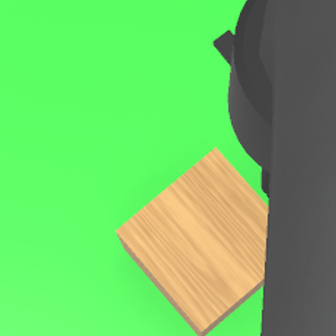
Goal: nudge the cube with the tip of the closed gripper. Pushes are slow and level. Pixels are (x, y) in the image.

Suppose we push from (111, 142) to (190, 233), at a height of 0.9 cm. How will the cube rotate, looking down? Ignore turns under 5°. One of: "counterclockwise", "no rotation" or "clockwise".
no rotation
